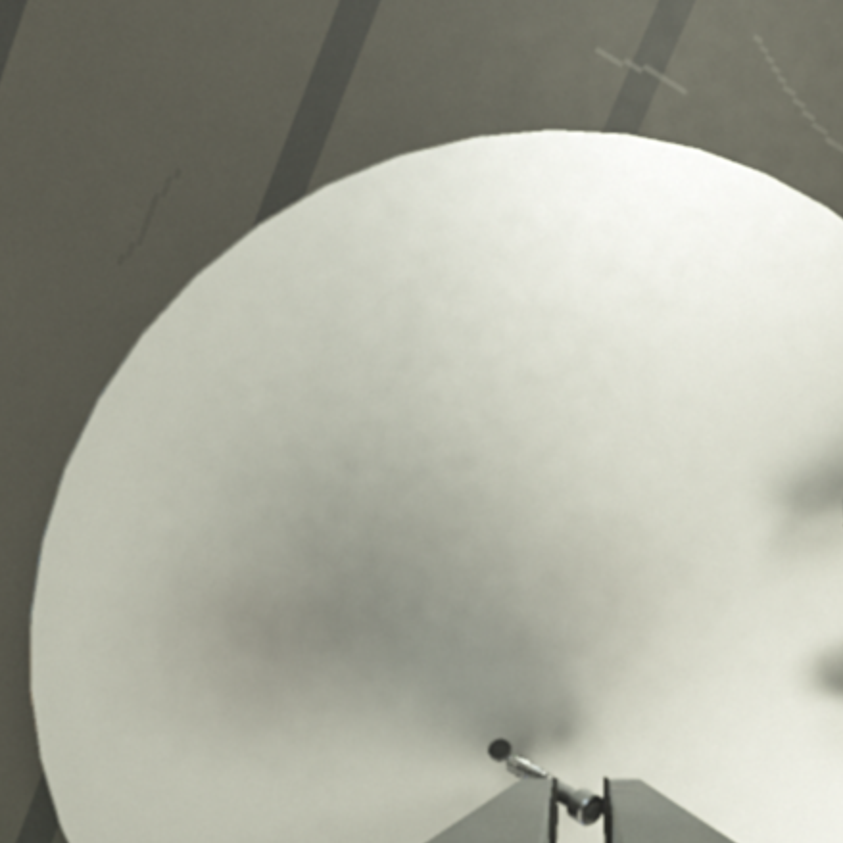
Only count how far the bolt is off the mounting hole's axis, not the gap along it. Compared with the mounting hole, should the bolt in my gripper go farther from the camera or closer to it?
It should go closer to the camera.
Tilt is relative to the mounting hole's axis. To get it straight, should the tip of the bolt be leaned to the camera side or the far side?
Lean it 16° to the far side.
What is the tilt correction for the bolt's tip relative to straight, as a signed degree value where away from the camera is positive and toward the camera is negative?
+16°
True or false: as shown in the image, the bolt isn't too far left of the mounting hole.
True
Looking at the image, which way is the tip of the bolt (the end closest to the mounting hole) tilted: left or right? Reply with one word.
left
